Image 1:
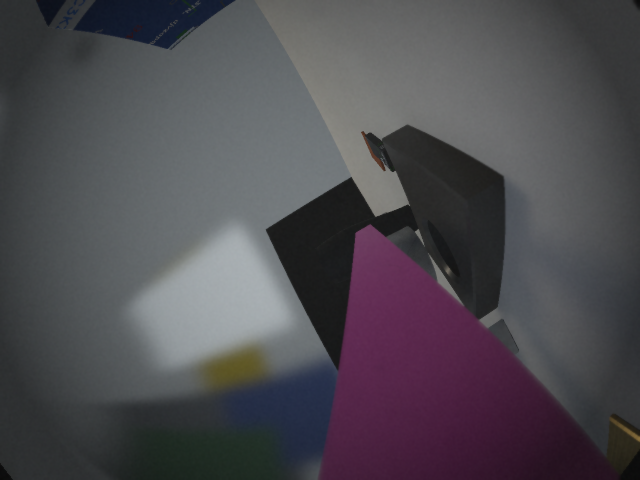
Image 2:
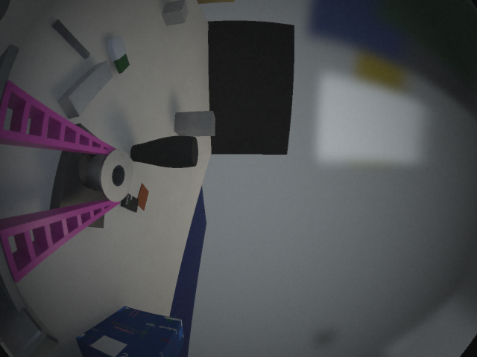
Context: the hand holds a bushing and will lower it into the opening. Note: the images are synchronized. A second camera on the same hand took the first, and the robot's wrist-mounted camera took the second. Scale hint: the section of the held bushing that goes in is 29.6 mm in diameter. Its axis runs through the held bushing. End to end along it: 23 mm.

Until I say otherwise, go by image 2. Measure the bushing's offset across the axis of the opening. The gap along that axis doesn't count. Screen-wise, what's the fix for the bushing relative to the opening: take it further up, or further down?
Take it further up on the screen.

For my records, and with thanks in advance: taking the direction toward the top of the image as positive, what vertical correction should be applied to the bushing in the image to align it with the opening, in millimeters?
+3.7 mm

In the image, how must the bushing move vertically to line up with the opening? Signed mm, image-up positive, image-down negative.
+3.7 mm

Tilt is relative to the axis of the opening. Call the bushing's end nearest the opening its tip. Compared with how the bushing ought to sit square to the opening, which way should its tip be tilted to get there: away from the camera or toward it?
Toward it

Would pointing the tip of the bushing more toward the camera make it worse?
No

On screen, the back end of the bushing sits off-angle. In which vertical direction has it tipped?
Down

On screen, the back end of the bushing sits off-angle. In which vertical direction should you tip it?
Up

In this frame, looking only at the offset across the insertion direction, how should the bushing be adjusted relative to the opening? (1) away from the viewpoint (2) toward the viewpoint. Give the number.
1

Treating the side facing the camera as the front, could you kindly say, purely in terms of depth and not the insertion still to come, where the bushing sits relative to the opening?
In front of it

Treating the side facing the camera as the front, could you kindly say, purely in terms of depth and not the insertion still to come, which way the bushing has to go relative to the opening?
Toward the back
